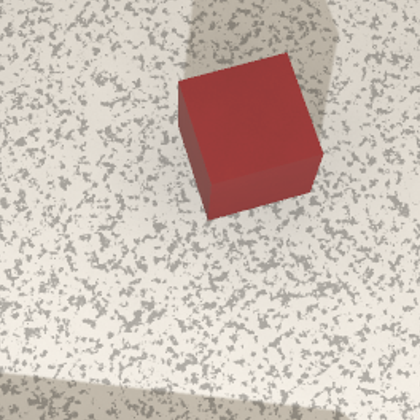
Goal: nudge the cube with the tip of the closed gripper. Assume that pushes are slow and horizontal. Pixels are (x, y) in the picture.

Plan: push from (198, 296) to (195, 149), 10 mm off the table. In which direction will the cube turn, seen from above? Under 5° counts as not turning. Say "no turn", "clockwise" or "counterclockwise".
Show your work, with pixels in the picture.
In the picture, it goes mostly up.
The center of mass is at (246, 138). Projected to the push's height, it's at (245, 147).
The push's line passes left of the center of mass.
Pushing up, left of the center of mass, turns it clockwise.
Answer: clockwise
